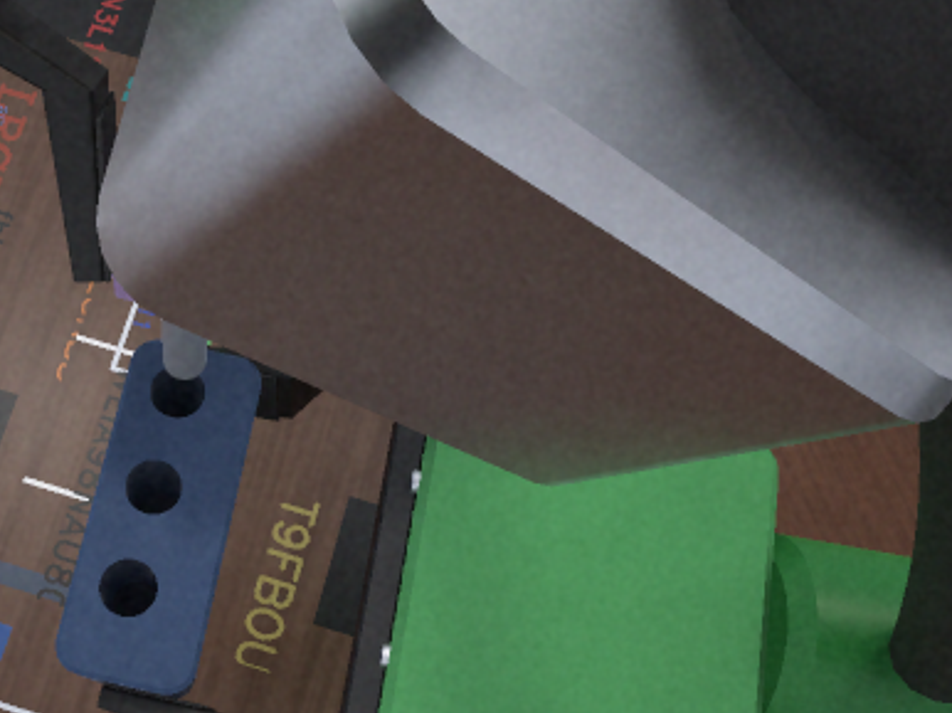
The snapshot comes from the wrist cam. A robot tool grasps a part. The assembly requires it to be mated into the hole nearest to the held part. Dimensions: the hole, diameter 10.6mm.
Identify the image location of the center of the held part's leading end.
[184, 359]

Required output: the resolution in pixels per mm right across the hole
5.2

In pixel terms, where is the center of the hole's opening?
[177, 391]

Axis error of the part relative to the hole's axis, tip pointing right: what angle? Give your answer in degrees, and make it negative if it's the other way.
0

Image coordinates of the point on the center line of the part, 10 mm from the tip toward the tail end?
[185, 337]

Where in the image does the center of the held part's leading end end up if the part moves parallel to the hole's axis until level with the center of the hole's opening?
[184, 359]

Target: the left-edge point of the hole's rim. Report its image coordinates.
[149, 392]

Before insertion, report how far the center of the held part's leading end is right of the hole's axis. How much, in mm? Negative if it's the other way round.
1.5

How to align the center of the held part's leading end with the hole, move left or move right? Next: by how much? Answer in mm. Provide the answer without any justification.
1.5 mm left

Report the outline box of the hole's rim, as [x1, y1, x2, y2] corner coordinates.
[150, 366, 205, 417]

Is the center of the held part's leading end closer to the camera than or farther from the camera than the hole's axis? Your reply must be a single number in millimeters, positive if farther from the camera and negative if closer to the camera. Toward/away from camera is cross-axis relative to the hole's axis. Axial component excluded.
6.5

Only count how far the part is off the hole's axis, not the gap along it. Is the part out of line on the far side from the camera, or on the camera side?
On the far side from the camera, 6.5 mm.
